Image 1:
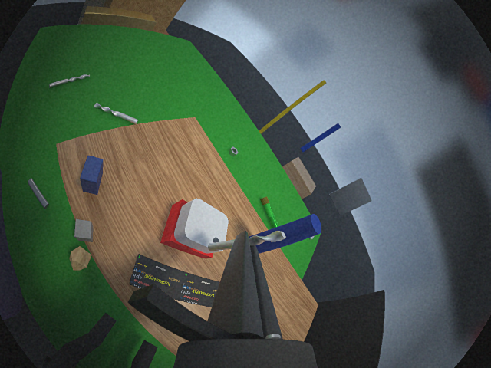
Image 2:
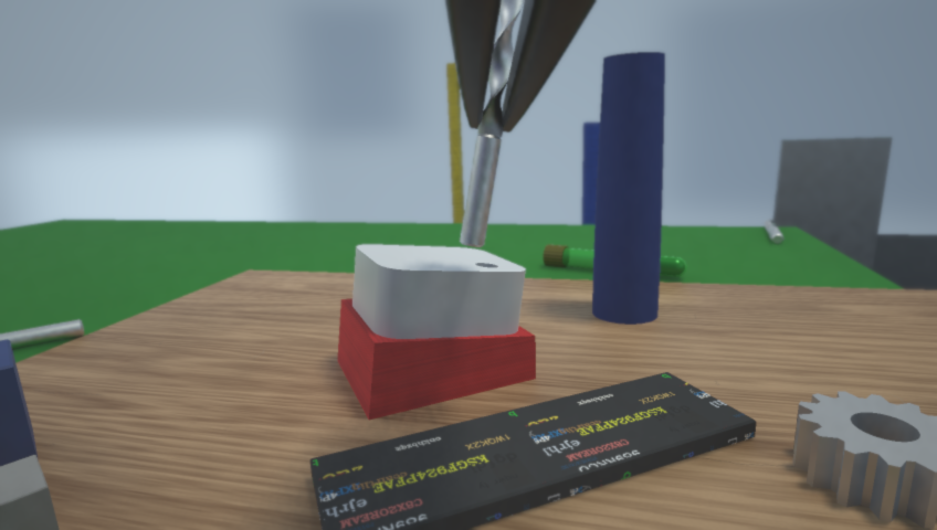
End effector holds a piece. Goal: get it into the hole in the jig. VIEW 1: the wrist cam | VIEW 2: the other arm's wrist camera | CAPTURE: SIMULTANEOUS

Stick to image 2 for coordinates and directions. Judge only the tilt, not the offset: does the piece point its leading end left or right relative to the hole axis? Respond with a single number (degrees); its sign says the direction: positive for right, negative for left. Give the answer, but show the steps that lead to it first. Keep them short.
Leading end at x=471, y=245
50 mm back along its center line: x=497, y=84
If it were straight, that would be at x=488, y=82
The difference has a component of 9.3 px right
At about 3.3 px/mm, that's 9.3 / 3.3 = 2.8 mm
Its back end leans asin(2.8 / 50) = 3° that way, so its leading end points left
So: -3
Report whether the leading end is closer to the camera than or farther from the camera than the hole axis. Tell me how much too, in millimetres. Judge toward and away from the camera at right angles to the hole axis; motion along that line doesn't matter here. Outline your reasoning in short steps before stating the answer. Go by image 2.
Image 2: leading end at x=471, y=245, hole at x=486, y=265
Image 1: leading end at x=210, y=247, hole at x=216, y=241
Let g be the gap along the axis, d the offset away from image 2's camera, and s the offset to the right in image 2
s ≈ -5.8 mm
In image 2 it looks 5.8 mm out along the axis: 0.98 g + 0.17 d = 5.8
In image 1 it looks 4.9 mm across the axis (down is positive): -0.57 d + 0.82 s = 4.9
Solving: g = 8.9 mm, d = -16.9 mm
So: closer, 16.9 mm
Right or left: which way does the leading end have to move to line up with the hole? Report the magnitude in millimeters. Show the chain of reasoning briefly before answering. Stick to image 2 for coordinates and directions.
Leading end at x=471, y=245, hole at x=486, y=265
Gap along the axis ≈ 9.0 mm
Pushed straight in, it lands at x=468, y=272
Its miss has a component of 17.1 px left
Scale that way ≈ 2.96 px/mm
Offset = 17.1 / 2.96 = 5.8 mm
So: right, 5.8 mm
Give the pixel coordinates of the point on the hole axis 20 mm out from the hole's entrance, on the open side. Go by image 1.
x=229, y=238
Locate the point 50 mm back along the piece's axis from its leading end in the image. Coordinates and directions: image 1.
x=253, y=240
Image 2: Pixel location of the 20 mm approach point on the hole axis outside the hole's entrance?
x=493, y=208
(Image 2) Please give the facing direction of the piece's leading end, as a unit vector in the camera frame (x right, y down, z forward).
[-0.16, 0.97, 0.16]
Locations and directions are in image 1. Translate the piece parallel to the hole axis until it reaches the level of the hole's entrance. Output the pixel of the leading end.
x=204, y=248
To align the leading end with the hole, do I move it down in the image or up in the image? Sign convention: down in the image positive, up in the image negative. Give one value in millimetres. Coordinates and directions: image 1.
-5.3
